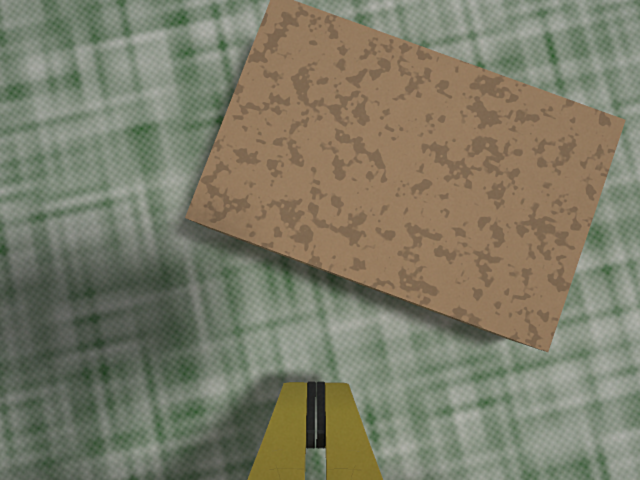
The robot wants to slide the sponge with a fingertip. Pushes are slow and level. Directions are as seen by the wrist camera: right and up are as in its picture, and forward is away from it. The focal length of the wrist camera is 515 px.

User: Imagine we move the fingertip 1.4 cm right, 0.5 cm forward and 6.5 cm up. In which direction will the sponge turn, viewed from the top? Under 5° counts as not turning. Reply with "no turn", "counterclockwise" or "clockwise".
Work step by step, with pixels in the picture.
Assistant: The push goes from (316, 389) to (368, 145).
In the picture, it goes mostly up.
The center of mass is at (398, 178). Projected to the push's height, it's at (401, 174).
The push's line passes left of the center of mass.
Pushing up, left of the center of mass, turns it clockwise.
Answer: clockwise

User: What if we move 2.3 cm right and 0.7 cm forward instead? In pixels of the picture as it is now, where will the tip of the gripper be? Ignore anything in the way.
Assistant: (401, 382)
